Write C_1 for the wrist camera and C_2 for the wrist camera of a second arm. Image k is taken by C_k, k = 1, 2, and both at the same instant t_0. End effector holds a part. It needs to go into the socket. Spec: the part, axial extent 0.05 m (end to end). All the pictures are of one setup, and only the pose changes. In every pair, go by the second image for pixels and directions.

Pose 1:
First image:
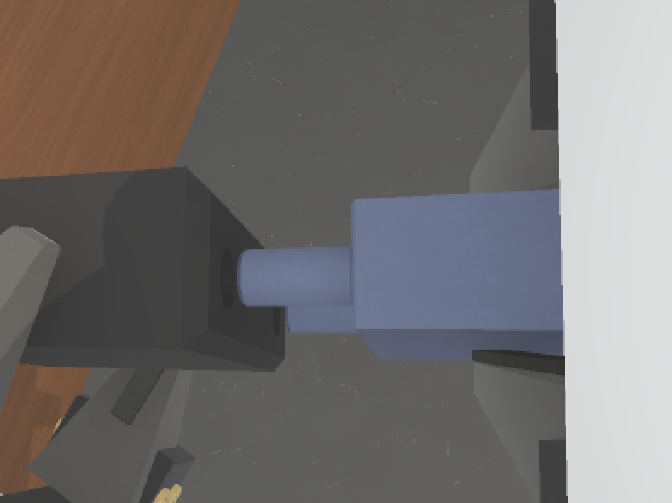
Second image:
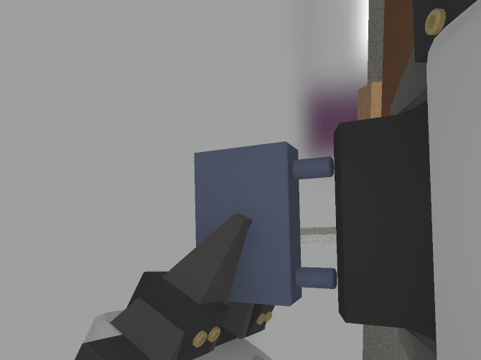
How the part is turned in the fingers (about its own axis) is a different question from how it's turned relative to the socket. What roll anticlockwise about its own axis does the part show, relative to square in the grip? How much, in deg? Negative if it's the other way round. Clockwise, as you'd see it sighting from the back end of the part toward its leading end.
-8

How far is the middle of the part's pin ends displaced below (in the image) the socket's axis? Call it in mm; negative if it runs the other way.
0

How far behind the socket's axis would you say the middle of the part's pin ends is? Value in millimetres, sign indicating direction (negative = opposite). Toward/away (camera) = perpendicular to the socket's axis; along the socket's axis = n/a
0

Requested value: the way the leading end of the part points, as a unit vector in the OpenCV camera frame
[0.91, -0.03, -0.40]

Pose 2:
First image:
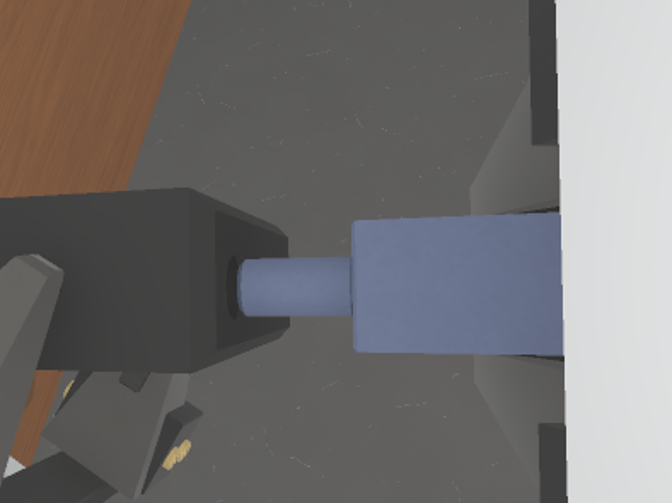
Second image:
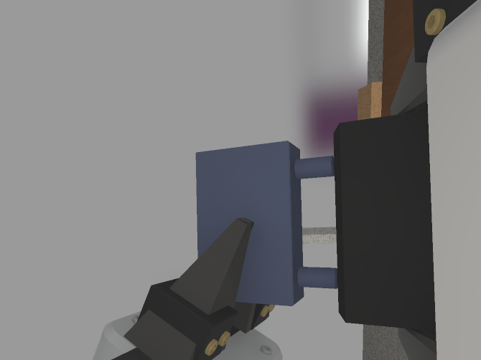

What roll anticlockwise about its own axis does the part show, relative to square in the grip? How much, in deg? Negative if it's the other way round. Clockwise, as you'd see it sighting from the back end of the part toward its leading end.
0

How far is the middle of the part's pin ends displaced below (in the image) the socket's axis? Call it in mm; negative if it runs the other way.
0

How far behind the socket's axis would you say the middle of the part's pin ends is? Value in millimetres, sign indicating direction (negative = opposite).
0

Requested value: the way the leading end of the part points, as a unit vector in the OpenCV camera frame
[0.91, -0.03, -0.40]

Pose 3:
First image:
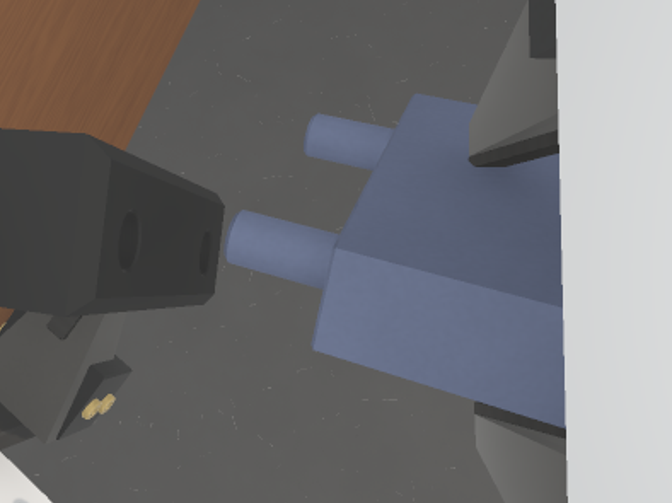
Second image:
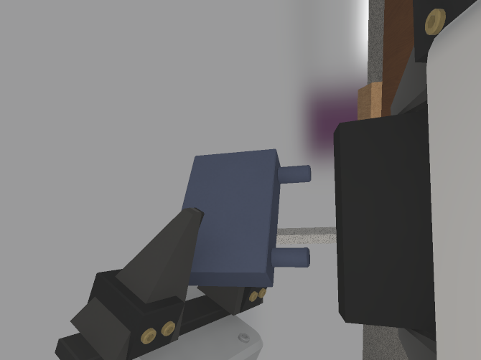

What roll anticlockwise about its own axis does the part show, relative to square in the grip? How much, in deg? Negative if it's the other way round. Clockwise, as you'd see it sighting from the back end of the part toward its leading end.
30

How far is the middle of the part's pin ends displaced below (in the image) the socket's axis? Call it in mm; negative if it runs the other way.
-4

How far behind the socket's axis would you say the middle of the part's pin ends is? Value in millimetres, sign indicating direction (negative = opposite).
12

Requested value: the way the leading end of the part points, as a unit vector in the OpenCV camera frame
[0.97, -0.04, -0.25]
